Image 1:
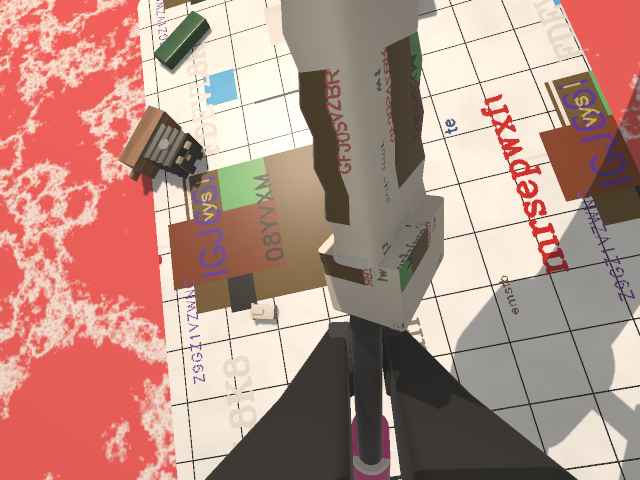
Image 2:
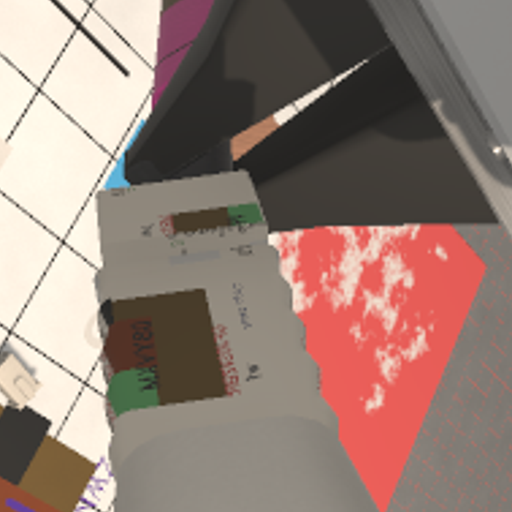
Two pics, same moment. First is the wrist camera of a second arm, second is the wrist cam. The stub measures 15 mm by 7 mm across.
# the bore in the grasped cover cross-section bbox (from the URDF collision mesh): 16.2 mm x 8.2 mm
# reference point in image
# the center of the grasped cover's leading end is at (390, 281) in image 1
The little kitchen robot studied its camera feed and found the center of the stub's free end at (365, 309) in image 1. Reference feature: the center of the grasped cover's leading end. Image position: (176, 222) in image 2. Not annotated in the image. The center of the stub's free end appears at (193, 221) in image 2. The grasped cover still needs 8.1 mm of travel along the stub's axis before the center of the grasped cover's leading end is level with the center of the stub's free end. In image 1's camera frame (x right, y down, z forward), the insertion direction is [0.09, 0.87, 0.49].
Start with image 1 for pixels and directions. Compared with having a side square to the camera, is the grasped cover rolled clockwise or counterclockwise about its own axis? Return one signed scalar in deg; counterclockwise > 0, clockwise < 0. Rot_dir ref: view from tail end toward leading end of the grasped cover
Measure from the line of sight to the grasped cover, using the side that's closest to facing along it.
-28
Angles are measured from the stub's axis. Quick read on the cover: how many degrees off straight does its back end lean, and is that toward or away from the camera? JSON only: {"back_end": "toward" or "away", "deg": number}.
{"back_end": "toward", "deg": 6}
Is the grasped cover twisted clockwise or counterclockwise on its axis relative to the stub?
clockwise
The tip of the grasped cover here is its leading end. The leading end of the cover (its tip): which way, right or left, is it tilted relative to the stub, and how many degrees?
Right, 6°
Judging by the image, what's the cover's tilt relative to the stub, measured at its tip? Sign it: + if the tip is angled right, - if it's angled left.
6°
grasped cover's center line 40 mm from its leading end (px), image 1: (367, 79)
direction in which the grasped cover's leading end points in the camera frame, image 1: [0.20, 0.81, 0.55]
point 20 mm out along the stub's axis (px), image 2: (193, 290)
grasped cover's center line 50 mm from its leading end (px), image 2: (226, 458)
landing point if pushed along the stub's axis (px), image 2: (177, 197)
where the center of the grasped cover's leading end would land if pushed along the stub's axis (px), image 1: (390, 310)
